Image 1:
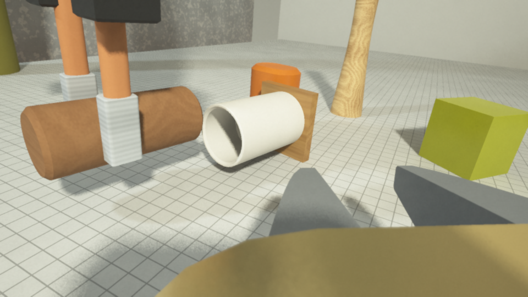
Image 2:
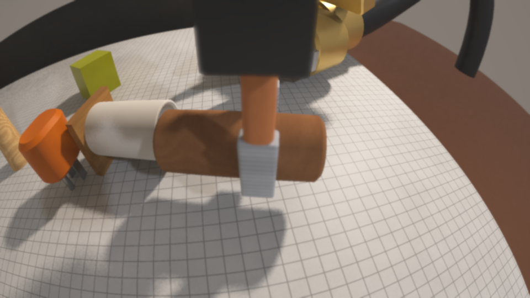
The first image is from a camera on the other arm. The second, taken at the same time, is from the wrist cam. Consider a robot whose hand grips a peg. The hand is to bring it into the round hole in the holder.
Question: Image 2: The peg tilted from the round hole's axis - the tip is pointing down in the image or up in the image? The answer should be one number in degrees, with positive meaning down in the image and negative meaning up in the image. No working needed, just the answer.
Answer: 0

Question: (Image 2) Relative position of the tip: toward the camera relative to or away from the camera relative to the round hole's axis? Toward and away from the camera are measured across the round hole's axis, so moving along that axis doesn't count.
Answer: toward

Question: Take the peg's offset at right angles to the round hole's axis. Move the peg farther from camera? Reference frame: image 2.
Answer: Yes

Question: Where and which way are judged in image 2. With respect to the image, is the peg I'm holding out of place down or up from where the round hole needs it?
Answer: down

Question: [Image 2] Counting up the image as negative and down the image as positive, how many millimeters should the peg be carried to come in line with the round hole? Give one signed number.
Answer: -5.2 mm
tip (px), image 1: (188, 113)
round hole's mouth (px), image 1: (221, 136)
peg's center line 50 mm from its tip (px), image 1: (90, 133)
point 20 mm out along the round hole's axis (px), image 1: (189, 145)
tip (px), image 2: (165, 140)
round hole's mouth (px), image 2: (169, 130)
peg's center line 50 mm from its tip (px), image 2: (272, 146)
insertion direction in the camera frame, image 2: [-1.00, -0.06, 0.02]
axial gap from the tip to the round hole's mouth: 7.7 mm
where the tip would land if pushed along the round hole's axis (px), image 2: (152, 139)
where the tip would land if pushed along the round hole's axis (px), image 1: (200, 110)
